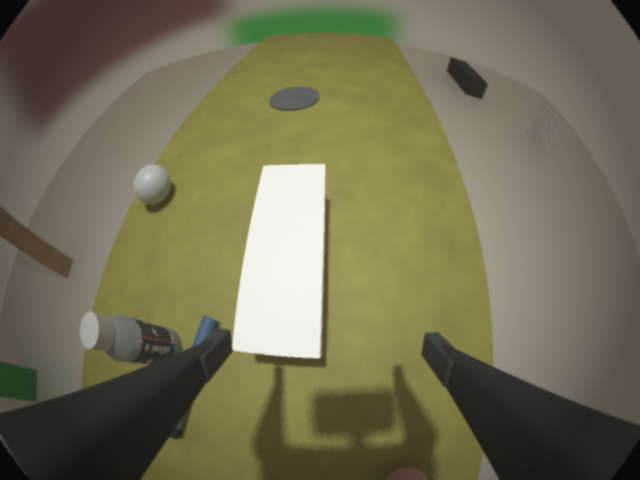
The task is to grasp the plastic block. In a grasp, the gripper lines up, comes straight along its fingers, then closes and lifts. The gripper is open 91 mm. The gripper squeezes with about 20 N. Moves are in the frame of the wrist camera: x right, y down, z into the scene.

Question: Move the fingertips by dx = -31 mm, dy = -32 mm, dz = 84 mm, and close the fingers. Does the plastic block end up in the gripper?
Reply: Yes.

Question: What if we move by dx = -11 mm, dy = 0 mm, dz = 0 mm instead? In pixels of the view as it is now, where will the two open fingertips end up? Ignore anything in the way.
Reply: [212, 338] and [401, 346]

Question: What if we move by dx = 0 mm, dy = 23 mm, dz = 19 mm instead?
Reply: [247, 362] and [404, 365]

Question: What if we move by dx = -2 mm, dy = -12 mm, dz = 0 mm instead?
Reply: [225, 318] and [421, 322]

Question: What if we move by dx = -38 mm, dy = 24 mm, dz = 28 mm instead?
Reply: [197, 350] and [337, 365]

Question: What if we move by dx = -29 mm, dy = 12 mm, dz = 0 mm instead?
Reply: [186, 353] and [362, 371]

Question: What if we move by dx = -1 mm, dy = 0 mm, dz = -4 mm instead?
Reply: [227, 344] and [424, 348]

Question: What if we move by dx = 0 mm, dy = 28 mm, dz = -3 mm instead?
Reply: [237, 390] and [416, 394]

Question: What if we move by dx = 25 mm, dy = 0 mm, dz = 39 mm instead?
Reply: [292, 318] and [432, 316]
